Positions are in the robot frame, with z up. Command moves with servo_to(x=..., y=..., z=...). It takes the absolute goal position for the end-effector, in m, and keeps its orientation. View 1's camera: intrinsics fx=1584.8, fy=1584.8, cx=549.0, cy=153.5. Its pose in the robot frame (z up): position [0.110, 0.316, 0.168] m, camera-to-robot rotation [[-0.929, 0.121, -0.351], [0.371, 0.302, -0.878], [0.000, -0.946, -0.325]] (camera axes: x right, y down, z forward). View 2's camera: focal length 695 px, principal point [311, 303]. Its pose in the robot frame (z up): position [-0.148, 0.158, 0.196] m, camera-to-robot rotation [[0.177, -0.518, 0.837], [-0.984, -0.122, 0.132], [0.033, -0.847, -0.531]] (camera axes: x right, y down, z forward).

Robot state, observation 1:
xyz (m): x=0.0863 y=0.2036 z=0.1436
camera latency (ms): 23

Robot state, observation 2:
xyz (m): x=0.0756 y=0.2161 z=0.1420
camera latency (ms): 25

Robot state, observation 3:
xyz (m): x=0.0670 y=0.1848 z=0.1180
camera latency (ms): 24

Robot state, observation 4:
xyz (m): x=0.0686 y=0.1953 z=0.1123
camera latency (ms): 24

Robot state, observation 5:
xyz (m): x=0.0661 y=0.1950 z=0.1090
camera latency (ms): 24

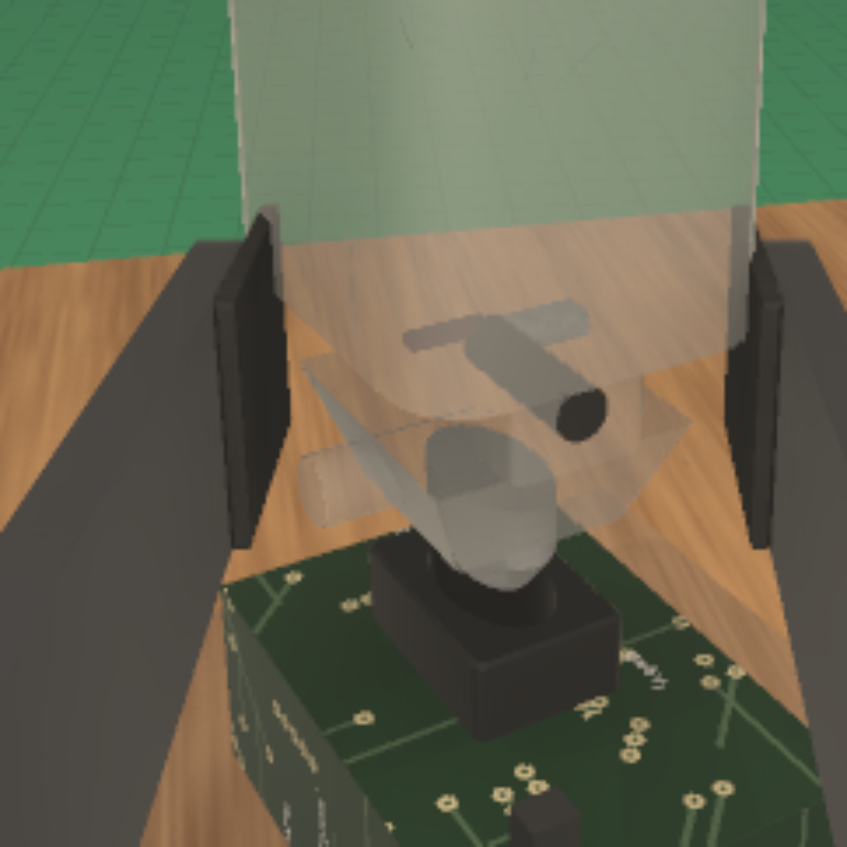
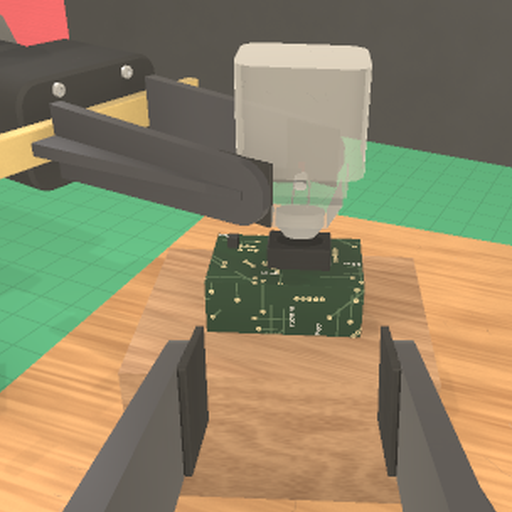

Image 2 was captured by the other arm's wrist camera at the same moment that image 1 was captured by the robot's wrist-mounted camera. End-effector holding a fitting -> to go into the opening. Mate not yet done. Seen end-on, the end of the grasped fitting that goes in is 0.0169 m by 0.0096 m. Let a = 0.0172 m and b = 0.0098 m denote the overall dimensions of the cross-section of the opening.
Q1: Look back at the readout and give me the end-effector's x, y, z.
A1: x=0.0661 y=0.1950 z=0.1090
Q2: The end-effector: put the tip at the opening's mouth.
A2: servo_to(x=0.0661, y=0.1950, z=0.1072)
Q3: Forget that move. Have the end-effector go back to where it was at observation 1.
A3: servo_to(x=0.0863, y=0.2036, z=0.1436)
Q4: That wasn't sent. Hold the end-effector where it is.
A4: servo_to(x=0.0661, y=0.1950, z=0.1090)
